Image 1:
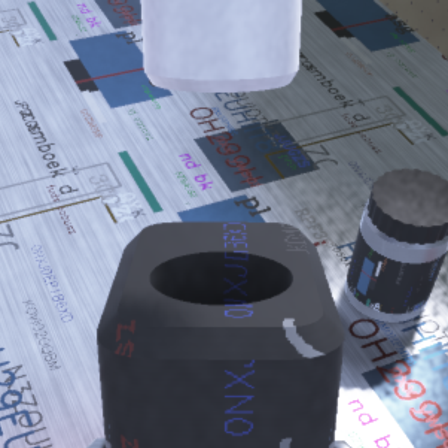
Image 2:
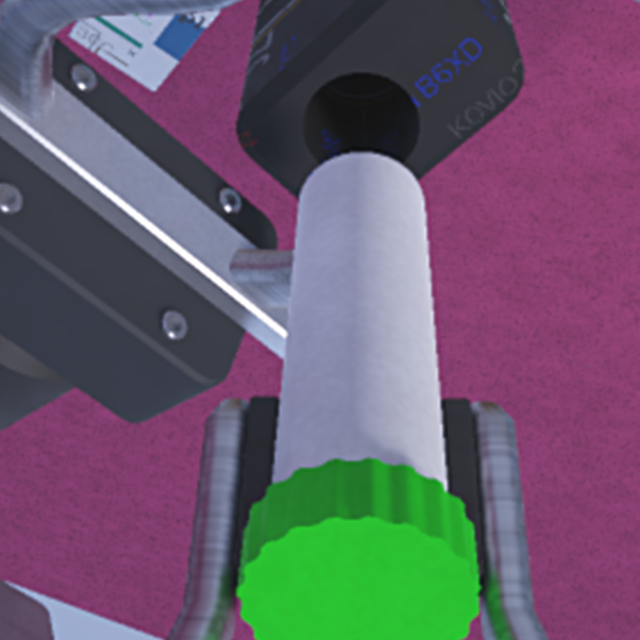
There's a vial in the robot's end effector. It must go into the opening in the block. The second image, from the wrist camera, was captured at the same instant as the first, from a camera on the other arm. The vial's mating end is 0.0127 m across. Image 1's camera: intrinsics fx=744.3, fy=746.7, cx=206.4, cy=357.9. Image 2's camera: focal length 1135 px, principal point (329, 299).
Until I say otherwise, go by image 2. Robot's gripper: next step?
It's lined up and straight, so guide it straight in.
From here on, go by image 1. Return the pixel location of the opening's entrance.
(221, 276)
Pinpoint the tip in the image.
(221, 81)
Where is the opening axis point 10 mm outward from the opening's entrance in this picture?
(221, 169)
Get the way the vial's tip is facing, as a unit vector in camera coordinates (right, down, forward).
[0.01, 0.88, 0.47]
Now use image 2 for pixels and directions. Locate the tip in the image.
(361, 203)
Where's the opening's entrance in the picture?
(361, 127)
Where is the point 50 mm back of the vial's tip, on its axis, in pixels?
(358, 588)
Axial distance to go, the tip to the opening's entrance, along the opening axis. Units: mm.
17 mm
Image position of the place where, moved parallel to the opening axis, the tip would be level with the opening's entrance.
(361, 126)
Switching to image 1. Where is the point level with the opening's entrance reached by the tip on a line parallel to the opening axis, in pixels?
(220, 275)
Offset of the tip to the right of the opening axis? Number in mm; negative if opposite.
0
